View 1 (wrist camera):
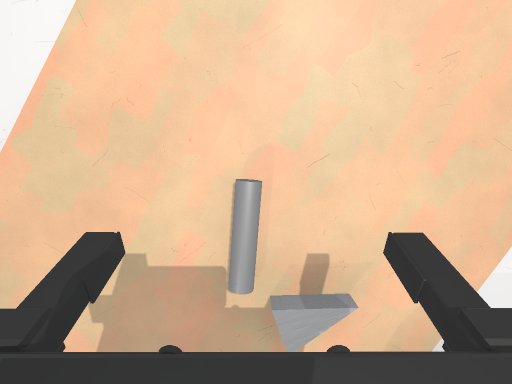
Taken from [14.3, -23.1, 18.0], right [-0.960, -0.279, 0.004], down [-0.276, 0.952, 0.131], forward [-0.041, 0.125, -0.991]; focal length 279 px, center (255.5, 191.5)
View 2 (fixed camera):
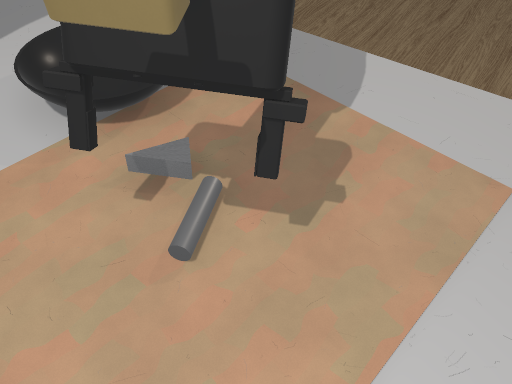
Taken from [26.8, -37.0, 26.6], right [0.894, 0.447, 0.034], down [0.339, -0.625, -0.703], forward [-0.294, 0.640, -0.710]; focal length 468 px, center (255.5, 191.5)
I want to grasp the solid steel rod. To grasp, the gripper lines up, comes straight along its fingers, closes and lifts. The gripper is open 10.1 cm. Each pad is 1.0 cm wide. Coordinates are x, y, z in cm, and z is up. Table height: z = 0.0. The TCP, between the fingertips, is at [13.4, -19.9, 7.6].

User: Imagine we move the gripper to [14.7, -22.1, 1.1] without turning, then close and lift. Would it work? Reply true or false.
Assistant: false
